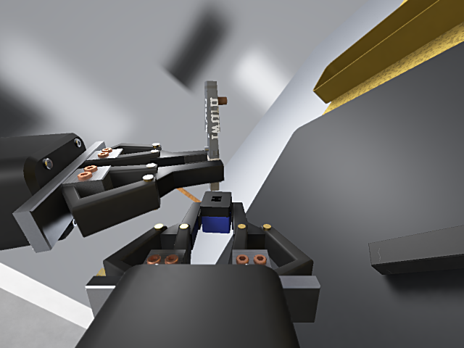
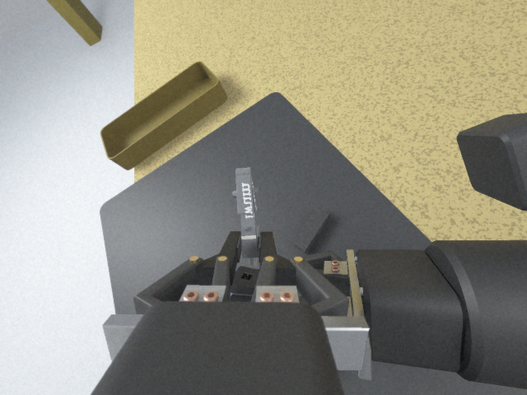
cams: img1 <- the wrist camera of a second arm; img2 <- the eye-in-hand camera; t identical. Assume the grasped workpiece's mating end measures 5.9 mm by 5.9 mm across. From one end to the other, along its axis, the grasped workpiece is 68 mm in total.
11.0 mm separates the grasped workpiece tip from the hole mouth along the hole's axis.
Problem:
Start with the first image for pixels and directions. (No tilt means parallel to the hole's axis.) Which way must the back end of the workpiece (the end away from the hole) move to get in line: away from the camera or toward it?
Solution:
Toward it
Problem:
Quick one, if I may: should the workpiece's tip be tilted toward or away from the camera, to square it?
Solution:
Away
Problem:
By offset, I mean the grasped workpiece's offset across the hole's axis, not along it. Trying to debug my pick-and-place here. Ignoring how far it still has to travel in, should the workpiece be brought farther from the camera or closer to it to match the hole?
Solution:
Farther
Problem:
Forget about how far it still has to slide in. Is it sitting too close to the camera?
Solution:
Yes
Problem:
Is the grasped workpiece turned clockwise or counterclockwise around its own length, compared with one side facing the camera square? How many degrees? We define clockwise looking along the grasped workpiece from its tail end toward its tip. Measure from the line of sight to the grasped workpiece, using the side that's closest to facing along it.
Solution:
Unclear from this view: probably between 10 degrees clockwise and 45 degrees counterclockwise. A closer look or another angle would help.
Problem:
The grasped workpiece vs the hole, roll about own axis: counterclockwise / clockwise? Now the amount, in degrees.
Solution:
Can't tell exactly from this view: probably between 4 degrees counterclockwise and 34 degrees counterclockwise. A closer look or another angle would help.
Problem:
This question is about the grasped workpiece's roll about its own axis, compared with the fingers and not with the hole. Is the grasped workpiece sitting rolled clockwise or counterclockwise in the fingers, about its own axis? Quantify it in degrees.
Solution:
Unclear from this view: probably between 6 degrees clockwise and 24 degrees counterclockwise. A closer look or another angle would help.
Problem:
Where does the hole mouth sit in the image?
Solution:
[216, 198]
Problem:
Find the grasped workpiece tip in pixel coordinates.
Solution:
[214, 189]
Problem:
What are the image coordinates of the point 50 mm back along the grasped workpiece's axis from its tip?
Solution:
[211, 114]
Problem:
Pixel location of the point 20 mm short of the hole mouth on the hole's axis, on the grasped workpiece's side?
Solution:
[215, 174]
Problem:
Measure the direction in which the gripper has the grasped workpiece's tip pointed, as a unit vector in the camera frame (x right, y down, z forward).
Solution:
[0.00, 0.93, 0.36]
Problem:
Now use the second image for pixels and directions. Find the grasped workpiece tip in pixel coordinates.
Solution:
[252, 264]
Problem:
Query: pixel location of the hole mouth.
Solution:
[246, 276]
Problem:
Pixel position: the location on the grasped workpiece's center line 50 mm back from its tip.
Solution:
[245, 196]
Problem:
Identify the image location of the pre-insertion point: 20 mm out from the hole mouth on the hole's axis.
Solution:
[246, 251]
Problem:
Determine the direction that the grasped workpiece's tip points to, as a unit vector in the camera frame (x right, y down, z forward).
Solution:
[0.08, 0.96, 0.26]
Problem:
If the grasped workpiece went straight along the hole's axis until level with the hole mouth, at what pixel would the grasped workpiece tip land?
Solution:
[253, 278]
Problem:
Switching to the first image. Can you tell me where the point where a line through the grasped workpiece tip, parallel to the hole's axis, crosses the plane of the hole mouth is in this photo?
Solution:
[215, 202]
